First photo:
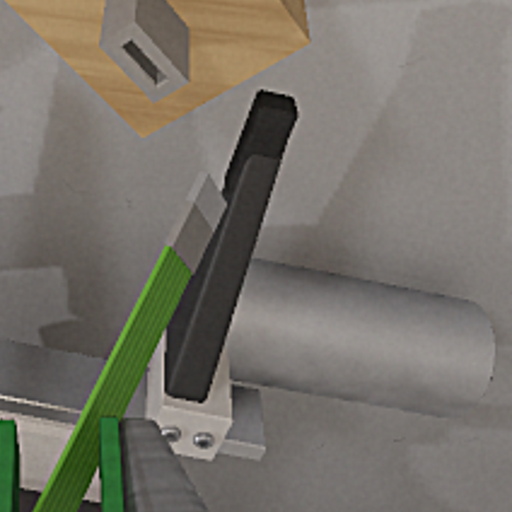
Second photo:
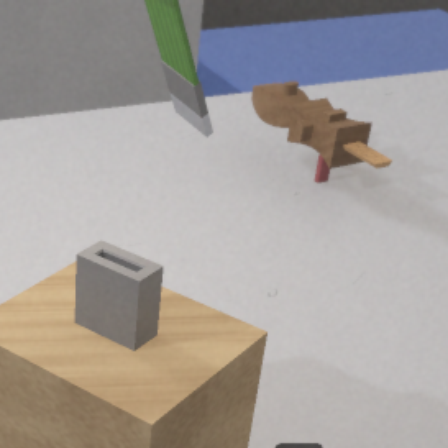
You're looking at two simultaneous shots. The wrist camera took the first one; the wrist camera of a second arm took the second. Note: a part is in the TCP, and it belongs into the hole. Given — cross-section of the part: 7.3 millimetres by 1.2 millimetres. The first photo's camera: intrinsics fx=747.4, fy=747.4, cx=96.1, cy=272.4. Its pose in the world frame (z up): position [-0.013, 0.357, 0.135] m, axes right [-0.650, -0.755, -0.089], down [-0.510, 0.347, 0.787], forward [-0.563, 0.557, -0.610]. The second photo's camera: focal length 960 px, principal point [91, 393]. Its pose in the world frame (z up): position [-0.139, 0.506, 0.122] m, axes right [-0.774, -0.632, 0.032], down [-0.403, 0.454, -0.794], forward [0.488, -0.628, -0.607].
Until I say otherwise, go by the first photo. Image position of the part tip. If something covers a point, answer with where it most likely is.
[214, 188]
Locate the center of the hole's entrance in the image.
[144, 64]
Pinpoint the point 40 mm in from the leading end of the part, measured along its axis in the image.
[62, 497]
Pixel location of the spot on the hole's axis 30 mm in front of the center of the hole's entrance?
[131, 226]
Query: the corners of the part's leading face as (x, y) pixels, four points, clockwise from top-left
[200, 171], [208, 173], [227, 204], [219, 202]
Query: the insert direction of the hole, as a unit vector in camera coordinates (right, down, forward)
[0.09, -0.79, 0.61]
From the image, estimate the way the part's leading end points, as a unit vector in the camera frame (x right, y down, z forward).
[0.45, -0.87, 0.22]
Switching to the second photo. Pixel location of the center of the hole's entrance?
[119, 260]
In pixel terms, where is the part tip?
[194, 122]
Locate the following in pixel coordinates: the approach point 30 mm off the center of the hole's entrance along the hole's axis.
[130, 67]
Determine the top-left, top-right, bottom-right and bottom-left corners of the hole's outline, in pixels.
[96, 253], [103, 249], [143, 266], [136, 270]
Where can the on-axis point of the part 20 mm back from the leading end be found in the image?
[164, 13]
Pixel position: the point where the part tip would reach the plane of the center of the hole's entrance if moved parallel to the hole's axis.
[180, 259]
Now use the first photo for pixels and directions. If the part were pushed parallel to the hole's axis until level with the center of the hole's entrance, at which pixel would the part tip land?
[213, 73]
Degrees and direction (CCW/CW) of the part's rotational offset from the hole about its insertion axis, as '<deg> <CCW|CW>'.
18 CW
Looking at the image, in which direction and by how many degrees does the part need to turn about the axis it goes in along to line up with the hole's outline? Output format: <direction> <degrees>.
counterclockwise 18
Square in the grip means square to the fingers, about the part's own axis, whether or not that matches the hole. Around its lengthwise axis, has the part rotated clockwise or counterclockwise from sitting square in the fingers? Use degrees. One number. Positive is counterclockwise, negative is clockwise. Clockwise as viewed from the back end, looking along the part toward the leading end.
31
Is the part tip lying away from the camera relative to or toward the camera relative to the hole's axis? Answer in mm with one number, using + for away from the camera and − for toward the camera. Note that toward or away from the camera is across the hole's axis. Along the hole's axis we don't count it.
1.4
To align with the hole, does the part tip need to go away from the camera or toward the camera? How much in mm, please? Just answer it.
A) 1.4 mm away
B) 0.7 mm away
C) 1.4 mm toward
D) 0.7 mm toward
C
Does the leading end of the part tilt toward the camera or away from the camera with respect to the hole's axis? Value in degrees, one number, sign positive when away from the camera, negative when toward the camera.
-21
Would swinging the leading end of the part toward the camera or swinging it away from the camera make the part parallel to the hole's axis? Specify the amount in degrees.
away, 21°
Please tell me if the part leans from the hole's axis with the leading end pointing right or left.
right
